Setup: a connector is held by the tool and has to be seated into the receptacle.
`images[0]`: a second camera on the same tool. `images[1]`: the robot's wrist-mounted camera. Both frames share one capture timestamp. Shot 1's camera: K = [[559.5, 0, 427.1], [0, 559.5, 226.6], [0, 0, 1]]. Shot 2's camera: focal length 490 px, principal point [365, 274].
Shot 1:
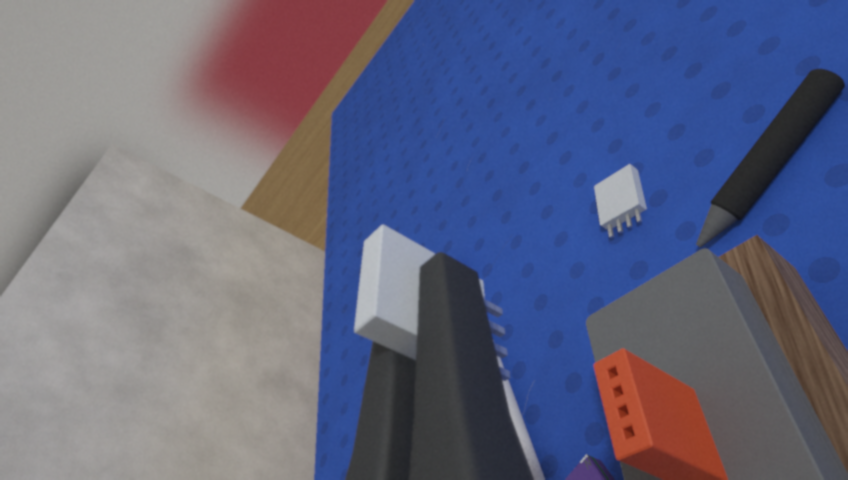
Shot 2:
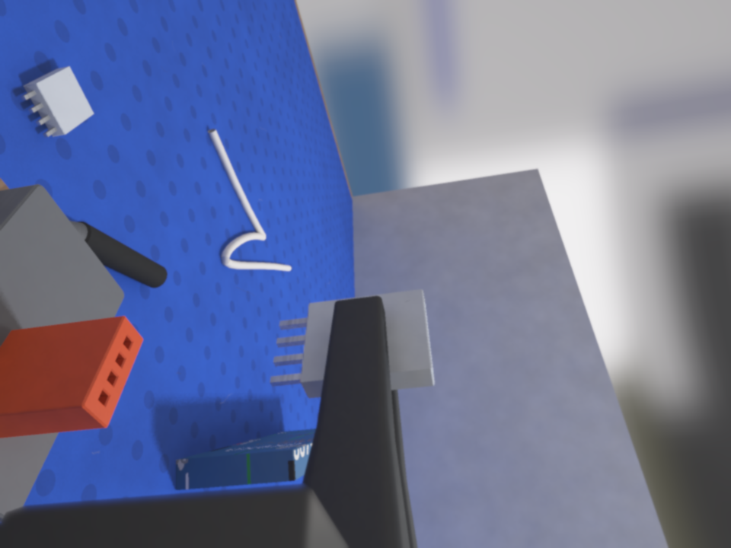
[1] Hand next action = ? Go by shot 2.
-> It's lined up and straight, so slide it straight in.
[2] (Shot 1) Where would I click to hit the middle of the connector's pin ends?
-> [503, 343]
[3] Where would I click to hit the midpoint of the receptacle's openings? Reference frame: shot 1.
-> [619, 400]
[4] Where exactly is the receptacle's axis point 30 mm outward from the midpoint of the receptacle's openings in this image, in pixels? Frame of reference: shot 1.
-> [531, 356]
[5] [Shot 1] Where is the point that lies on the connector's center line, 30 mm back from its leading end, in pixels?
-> [385, 283]
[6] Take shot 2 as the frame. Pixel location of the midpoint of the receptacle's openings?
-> [117, 368]
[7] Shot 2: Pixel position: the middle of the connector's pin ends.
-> [276, 352]
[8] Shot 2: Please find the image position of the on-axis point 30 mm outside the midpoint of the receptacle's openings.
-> [240, 354]
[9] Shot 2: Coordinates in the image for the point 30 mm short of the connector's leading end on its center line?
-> [411, 336]
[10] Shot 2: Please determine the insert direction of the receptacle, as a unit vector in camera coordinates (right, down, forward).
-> [-0.98, 0.13, 0.13]
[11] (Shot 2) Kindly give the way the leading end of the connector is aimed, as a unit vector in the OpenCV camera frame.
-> [-0.98, 0.13, 0.13]
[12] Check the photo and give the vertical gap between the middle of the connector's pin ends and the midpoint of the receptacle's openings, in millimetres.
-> 38.4 mm
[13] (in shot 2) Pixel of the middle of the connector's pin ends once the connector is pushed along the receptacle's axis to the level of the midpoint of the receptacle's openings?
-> [116, 370]
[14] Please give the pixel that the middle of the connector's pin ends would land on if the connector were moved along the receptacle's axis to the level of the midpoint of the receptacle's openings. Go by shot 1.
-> [620, 402]
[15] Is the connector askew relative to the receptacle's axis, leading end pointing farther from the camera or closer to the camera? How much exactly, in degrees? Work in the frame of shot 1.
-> 0°
